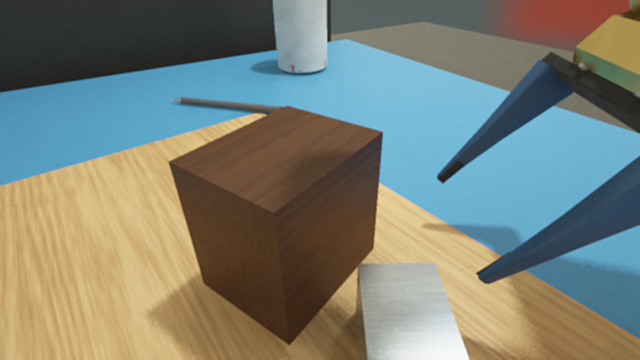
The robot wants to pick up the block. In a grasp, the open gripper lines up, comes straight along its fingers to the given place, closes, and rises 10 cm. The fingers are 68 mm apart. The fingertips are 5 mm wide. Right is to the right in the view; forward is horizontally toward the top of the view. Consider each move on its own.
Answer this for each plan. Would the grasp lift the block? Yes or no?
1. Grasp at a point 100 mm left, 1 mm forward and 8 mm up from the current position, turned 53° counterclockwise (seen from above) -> No
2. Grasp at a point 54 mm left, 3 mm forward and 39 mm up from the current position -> No
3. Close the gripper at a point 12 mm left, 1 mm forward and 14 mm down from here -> No
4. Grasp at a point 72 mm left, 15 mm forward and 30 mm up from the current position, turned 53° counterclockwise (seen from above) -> Yes
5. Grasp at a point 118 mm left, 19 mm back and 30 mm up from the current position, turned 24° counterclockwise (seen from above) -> No
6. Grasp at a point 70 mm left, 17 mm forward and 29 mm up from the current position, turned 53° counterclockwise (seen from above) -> Yes
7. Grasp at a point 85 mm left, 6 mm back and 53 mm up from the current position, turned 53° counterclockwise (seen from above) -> No
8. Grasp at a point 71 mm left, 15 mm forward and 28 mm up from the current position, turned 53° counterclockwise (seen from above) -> Yes
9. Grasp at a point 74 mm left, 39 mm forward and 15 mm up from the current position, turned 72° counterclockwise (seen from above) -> No
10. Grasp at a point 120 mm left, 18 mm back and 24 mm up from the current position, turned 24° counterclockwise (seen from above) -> No
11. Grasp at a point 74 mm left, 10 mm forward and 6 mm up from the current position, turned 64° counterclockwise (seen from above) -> Yes
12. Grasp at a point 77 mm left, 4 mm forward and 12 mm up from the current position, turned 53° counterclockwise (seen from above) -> Yes
